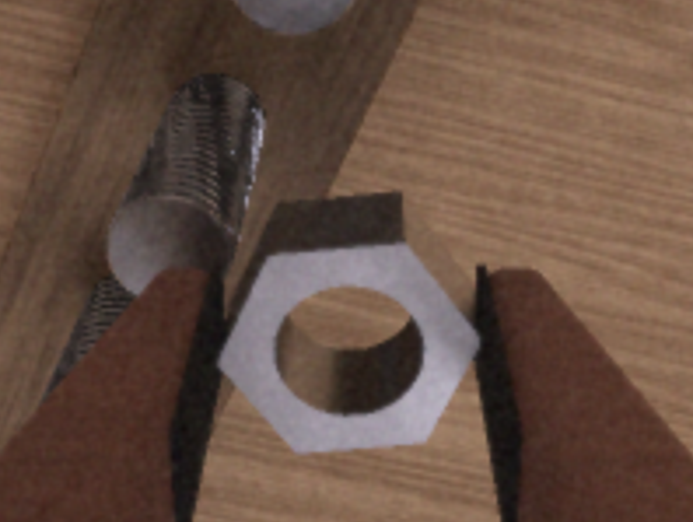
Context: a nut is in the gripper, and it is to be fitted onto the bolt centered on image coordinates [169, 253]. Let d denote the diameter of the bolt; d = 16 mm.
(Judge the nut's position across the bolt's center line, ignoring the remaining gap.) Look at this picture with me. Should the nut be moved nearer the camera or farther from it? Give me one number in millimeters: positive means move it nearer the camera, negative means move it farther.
+1 mm
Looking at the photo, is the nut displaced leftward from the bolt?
No
